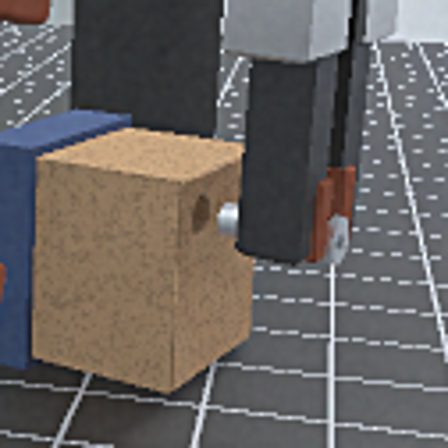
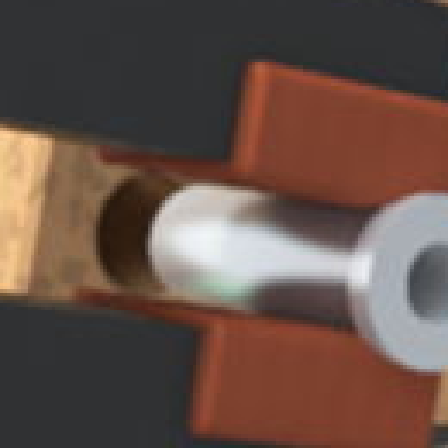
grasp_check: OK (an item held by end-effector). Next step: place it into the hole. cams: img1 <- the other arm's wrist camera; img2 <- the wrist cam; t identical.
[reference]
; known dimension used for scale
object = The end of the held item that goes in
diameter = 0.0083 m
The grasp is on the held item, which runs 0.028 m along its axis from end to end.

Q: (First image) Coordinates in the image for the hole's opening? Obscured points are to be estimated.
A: [201, 215]
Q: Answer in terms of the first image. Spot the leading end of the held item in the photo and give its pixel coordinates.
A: [225, 219]
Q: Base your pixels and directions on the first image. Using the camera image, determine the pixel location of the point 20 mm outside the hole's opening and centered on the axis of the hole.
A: [280, 229]
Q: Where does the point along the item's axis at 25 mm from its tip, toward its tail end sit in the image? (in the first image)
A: [327, 238]
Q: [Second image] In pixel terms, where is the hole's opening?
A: [154, 235]
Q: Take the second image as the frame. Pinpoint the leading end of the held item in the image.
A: [198, 242]
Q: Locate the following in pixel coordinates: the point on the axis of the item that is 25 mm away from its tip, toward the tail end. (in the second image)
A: [409, 278]
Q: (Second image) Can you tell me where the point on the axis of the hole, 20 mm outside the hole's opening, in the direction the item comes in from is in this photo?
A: [307, 260]
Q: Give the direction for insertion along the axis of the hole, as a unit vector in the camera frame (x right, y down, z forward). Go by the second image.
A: [-0.56, -0.09, 0.82]
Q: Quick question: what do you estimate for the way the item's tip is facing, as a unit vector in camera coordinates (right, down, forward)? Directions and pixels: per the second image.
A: [-0.57, -0.09, 0.82]
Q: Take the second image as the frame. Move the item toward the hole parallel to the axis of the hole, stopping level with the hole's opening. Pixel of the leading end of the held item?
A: [154, 235]
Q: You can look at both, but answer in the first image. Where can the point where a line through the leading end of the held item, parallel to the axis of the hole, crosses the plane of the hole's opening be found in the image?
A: [201, 215]
